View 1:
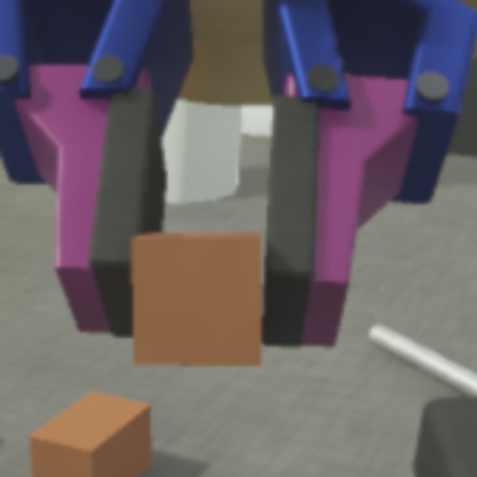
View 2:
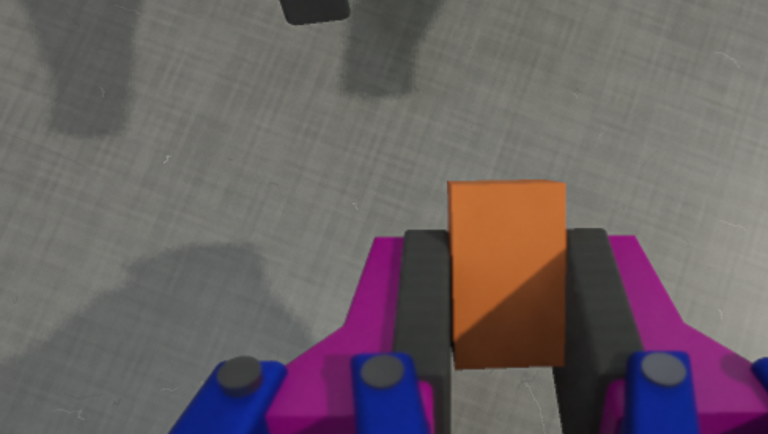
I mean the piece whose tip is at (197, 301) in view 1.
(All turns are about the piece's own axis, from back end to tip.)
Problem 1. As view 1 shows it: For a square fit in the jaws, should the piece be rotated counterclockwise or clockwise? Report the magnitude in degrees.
3.1° clockwise
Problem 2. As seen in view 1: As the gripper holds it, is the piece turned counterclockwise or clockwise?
Counterclockwise
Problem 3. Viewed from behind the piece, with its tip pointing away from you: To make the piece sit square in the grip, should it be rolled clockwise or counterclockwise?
Counterclockwise
